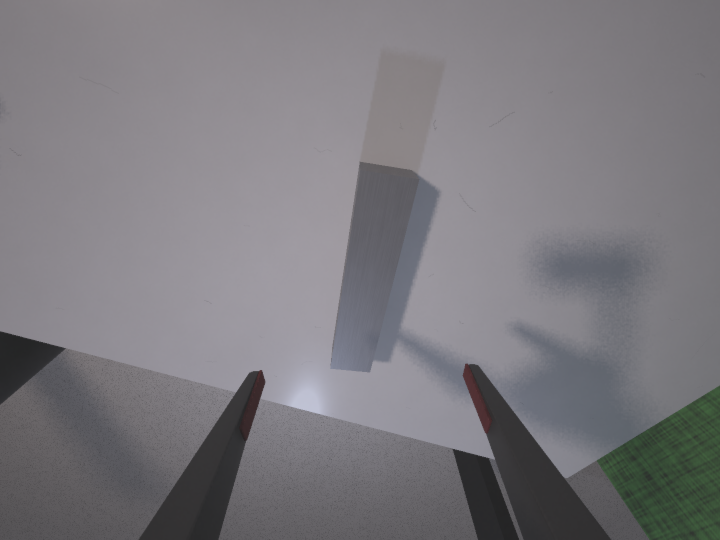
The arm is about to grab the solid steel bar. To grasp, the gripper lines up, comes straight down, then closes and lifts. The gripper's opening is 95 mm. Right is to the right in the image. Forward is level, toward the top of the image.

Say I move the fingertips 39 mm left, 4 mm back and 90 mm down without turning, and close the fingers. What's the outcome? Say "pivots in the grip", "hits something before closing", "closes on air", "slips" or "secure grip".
hits something before closing

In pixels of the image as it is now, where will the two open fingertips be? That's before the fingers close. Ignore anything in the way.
[244, 281] and [371, 277]

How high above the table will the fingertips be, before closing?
7 mm

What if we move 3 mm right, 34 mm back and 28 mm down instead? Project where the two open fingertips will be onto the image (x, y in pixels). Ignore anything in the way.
[290, 375] and [443, 370]
